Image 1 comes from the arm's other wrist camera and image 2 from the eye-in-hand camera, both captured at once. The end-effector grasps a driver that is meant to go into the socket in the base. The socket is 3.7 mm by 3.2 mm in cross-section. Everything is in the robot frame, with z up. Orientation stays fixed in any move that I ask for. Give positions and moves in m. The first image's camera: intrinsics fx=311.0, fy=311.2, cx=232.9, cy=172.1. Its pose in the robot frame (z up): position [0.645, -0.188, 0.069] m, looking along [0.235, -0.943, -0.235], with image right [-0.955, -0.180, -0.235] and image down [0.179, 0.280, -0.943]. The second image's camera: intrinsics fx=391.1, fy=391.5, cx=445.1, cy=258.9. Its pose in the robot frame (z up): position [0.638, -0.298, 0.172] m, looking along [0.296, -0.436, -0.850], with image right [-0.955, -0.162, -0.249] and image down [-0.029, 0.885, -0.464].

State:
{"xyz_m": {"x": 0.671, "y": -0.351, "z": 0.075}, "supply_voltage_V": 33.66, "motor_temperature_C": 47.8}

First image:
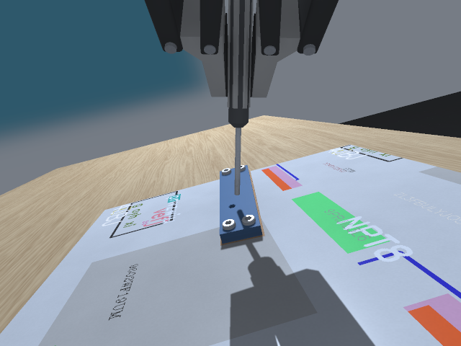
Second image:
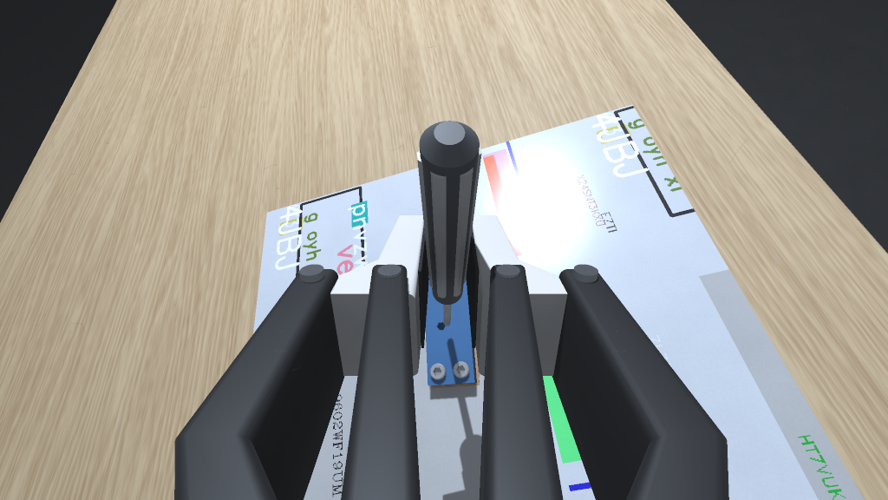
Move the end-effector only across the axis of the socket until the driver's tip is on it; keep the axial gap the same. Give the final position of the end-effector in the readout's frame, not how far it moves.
{"x": 0.675, "y": -0.350, "z": 0.075}

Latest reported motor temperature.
47.8 C
